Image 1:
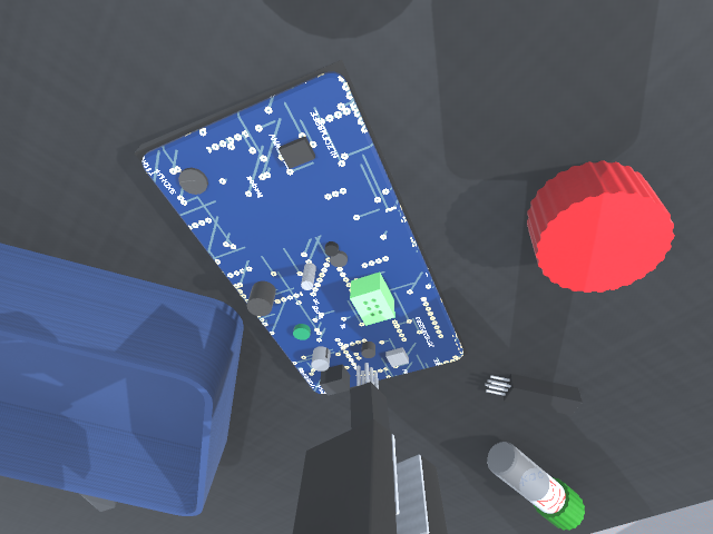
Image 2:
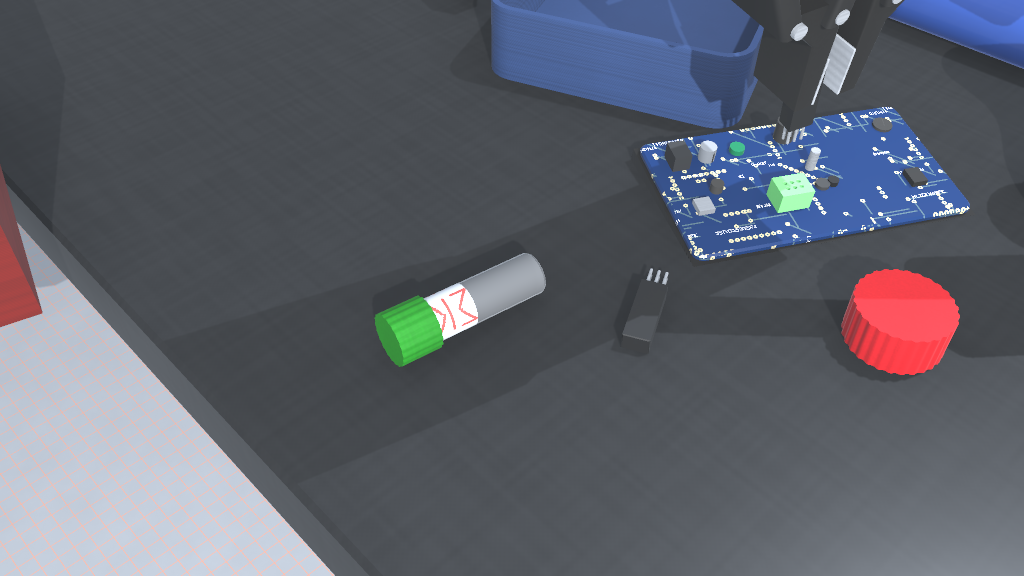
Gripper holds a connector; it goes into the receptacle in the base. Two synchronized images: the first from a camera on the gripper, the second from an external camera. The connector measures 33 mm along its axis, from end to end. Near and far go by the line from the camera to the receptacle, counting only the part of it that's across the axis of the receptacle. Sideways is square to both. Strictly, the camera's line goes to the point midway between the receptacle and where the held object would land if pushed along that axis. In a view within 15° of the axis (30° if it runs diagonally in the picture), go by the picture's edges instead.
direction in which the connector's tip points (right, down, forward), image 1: [-0.04, -0.67, 0.74]

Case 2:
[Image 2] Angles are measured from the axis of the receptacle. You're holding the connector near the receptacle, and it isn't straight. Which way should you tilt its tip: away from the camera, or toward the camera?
toward

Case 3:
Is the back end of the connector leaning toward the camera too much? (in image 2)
Yes
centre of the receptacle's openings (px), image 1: (372, 308)
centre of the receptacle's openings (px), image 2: (793, 184)

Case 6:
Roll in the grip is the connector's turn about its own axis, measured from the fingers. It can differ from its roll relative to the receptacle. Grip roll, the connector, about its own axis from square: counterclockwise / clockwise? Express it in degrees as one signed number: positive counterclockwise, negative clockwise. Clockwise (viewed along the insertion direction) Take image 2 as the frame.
-9
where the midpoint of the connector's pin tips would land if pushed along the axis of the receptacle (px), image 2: (777, 179)
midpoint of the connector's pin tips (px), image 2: (791, 138)

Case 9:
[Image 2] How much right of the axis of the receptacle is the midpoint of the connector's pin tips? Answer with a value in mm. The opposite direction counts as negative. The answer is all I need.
-5.4
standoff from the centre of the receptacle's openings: 18.8 mm
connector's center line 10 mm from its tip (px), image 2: (797, 116)
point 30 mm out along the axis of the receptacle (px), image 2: (817, 116)
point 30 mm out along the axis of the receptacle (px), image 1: (372, 392)
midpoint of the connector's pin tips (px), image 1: (367, 369)

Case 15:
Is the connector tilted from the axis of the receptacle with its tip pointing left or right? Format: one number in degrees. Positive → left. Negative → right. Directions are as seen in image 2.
-4
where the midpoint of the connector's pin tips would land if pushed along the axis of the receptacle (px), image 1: (367, 320)
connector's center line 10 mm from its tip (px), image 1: (369, 402)

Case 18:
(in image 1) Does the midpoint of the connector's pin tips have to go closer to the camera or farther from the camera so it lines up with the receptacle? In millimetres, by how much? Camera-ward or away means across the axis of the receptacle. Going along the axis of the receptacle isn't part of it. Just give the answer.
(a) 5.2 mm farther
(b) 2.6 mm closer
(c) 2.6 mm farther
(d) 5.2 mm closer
d

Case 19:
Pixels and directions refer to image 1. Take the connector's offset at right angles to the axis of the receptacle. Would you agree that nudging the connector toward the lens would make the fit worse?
No
